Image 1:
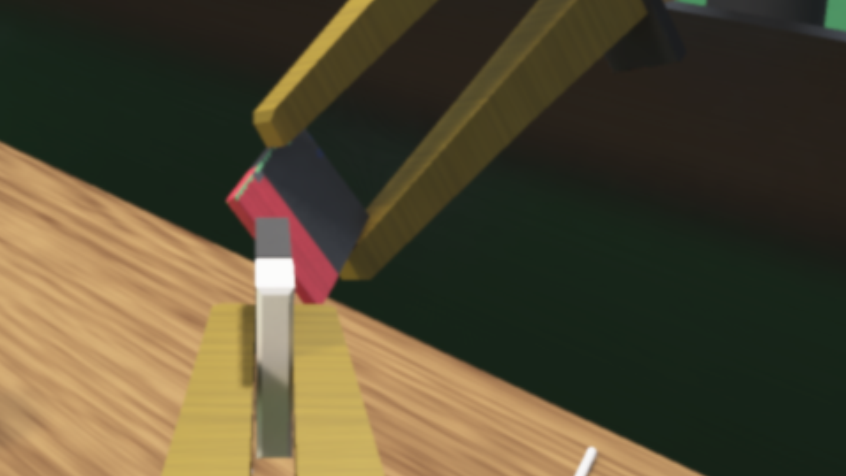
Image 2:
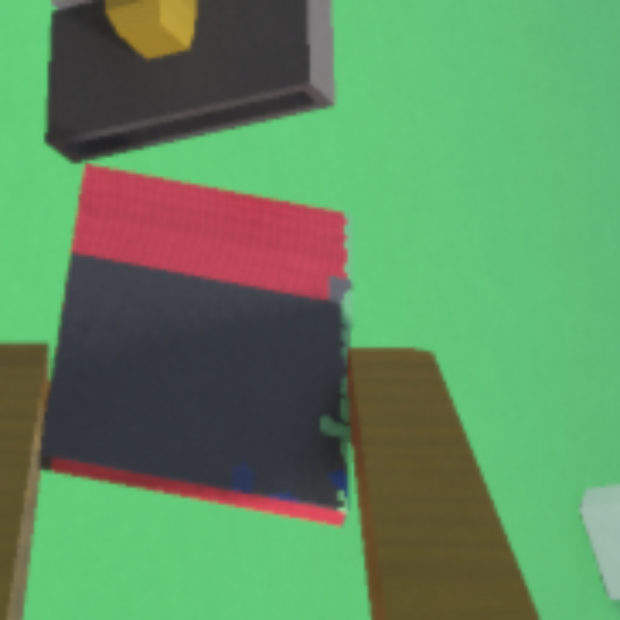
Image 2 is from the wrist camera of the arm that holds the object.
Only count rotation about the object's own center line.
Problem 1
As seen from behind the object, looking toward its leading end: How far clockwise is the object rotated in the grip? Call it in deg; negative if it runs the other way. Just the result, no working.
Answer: 10
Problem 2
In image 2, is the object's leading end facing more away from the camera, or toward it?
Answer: Away
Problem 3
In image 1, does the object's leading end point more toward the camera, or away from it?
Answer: Toward
